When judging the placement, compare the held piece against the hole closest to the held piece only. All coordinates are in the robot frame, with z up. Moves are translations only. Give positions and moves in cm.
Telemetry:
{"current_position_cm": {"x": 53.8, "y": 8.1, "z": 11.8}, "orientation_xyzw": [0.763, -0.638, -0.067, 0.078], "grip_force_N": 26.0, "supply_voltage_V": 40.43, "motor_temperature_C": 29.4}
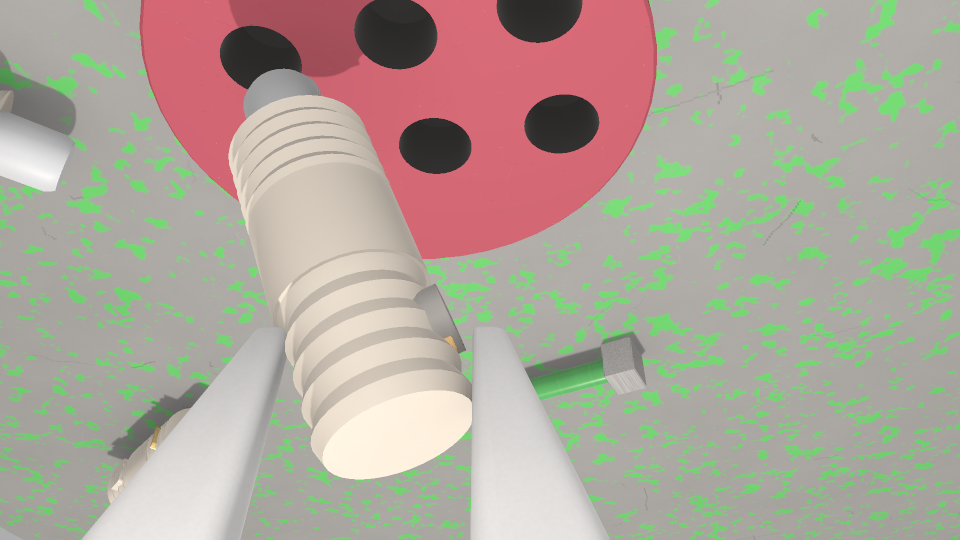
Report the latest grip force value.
26.0 N
